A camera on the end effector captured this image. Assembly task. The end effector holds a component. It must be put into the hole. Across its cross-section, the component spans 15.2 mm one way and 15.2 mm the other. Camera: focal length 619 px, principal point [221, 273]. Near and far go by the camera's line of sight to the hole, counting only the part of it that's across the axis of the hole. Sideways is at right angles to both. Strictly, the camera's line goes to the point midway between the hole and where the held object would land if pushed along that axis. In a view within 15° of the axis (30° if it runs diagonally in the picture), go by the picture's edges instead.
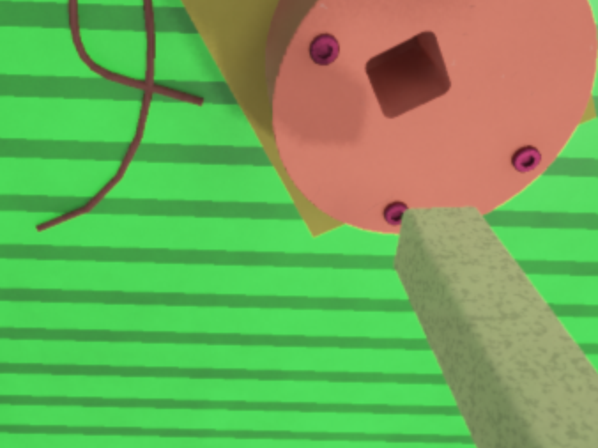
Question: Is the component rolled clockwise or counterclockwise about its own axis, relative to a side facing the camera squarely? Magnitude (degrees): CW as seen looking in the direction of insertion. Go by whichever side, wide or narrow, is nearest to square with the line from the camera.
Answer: clockwise, 34°
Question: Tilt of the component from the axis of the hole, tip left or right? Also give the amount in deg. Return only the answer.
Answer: left, 3°
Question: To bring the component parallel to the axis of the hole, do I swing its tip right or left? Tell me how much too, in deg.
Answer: right, 3°
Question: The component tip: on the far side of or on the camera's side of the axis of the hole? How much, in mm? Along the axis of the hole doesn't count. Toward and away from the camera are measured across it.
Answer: far side, 15.8 mm
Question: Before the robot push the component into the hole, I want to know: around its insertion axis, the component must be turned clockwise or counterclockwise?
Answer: Counterclockwise
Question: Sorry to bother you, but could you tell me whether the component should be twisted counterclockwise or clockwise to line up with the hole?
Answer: Counterclockwise
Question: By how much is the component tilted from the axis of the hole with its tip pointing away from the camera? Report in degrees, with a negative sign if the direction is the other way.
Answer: 1
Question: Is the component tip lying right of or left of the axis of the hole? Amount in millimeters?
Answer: left, 10.9 mm
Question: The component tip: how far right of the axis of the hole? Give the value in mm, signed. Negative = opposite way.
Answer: -10.9
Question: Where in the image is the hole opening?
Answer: [408, 76]
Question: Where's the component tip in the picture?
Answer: [434, 239]
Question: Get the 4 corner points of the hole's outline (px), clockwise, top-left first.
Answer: [361, 62], [432, 26], [453, 90], [386, 121]
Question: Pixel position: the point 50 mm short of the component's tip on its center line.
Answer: [547, 433]
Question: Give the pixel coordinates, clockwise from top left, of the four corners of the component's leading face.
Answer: [404, 208], [479, 206], [462, 268], [392, 270]
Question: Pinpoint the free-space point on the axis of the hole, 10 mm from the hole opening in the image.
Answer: [418, 93]
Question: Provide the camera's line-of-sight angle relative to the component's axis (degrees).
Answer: 39°
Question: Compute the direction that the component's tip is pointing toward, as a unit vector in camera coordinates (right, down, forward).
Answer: [-0.04, -0.59, 0.81]
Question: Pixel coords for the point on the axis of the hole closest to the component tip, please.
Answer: [457, 155]
